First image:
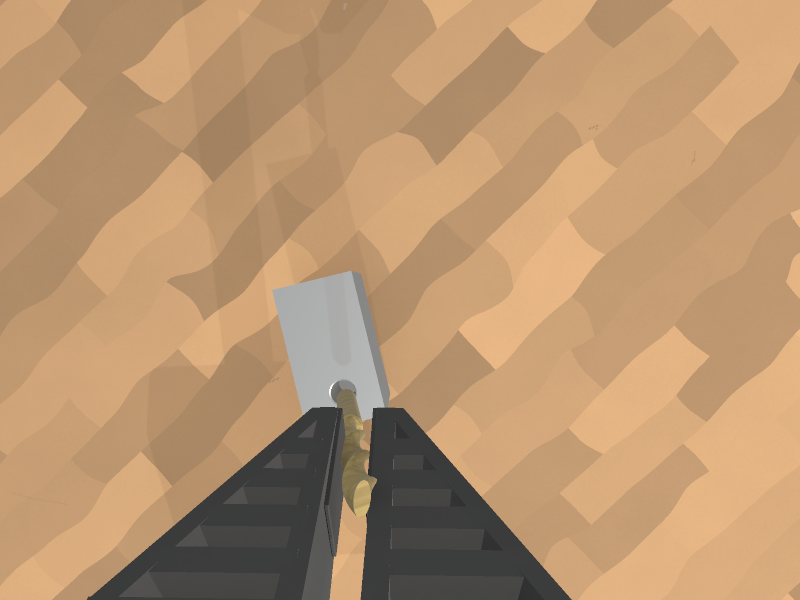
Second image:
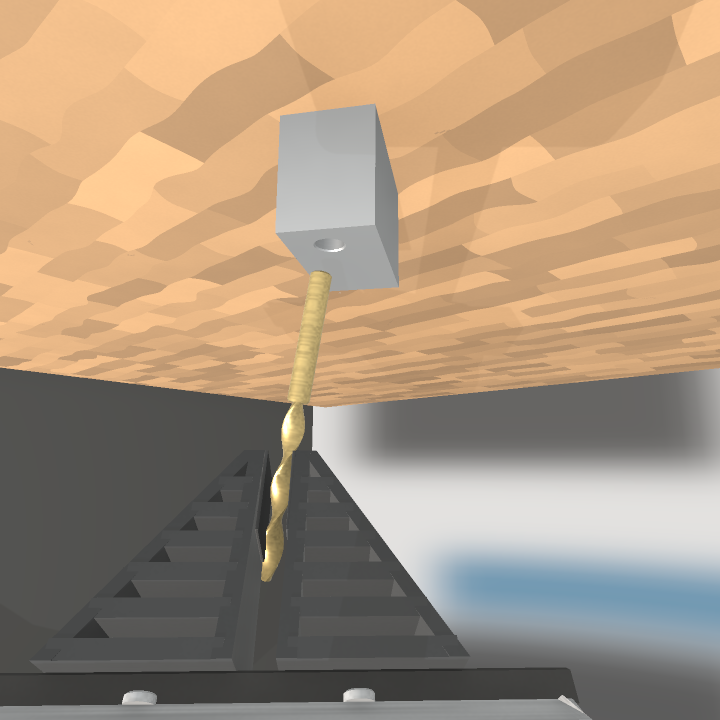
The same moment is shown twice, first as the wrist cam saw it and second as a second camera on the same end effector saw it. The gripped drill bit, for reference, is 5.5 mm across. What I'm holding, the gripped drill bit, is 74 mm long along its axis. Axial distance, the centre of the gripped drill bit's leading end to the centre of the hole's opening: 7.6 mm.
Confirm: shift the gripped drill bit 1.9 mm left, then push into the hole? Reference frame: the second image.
Not yet. That move goes the wrong way. Swing the gripped drill bit's tail end 9 degrees right, pivoting on its leading end. Shift the gripped drill bit 1.9 mm right. Then guide it straight in.
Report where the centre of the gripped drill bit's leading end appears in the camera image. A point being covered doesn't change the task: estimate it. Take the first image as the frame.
x=346, y=398
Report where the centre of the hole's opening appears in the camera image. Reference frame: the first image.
x=342, y=392
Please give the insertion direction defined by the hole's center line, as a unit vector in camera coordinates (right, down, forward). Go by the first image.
[0.02, -0.02, 1.00]
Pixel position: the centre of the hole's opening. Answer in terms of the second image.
x=329, y=245
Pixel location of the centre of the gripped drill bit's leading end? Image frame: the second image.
x=321, y=273
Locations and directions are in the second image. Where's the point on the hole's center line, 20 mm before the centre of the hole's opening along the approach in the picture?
x=328, y=320
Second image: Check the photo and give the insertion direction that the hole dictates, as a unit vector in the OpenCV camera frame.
[0.01, -0.98, 0.20]
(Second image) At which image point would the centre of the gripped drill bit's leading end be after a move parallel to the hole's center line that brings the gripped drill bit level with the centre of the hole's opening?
x=322, y=245
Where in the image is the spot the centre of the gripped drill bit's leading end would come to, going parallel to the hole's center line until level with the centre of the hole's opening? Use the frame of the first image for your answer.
x=349, y=392
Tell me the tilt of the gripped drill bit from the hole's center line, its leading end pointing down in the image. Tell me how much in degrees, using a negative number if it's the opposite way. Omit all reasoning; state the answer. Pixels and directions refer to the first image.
1
